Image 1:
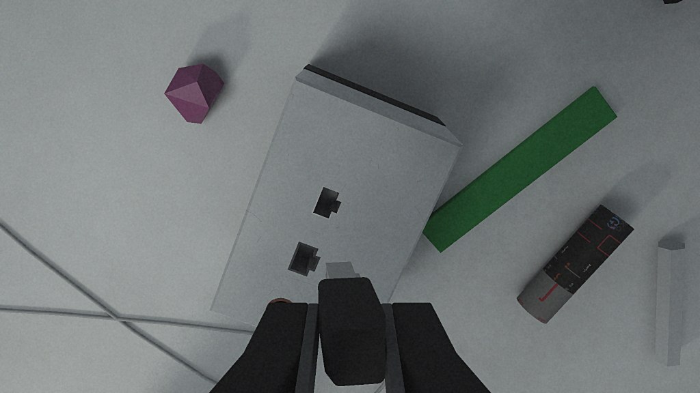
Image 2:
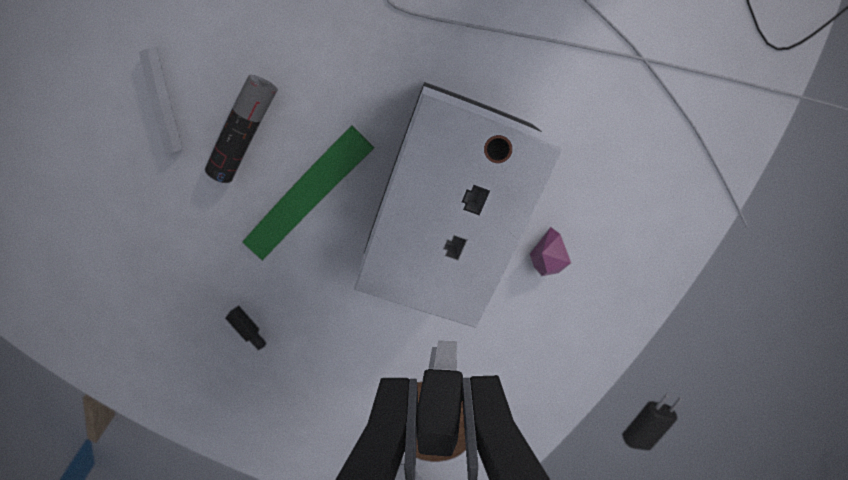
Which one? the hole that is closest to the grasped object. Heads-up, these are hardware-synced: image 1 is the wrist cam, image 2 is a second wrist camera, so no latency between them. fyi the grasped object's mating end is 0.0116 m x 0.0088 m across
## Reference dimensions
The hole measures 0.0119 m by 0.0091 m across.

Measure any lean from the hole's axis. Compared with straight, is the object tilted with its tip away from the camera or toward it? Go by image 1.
It's tilted with its tip away from the camera.
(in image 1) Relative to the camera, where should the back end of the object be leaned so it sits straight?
Away from the camera
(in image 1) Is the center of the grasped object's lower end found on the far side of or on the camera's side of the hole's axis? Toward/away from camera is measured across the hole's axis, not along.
camera's side
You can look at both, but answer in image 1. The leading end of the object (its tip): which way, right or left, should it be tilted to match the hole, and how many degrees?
Right, 6°
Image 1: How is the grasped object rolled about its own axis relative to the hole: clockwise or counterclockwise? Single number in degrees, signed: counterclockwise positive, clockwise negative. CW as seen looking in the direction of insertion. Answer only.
22
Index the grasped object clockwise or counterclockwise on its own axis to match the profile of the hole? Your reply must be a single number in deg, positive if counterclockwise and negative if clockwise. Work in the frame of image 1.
-22
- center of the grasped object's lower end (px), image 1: (338, 282)
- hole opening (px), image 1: (326, 202)
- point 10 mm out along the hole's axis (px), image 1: (325, 210)
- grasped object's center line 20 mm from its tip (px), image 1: (347, 314)
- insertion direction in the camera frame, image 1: [0.00, -0.30, 0.96]
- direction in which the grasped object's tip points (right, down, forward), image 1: [-0.12, -0.20, 0.97]
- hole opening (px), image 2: (456, 247)
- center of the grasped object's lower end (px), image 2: (447, 352)
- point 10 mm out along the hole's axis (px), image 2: (457, 256)
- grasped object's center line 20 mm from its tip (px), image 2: (442, 394)
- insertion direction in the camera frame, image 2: [0.01, -0.41, 0.91]
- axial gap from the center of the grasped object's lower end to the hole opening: 79.4 mm
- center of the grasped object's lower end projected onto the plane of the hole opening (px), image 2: (442, 254)
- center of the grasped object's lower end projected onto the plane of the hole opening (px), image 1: (342, 194)
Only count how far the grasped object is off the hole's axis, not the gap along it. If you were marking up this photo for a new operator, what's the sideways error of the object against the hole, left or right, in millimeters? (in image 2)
Left, 6.9 mm
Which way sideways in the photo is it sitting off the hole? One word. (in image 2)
left
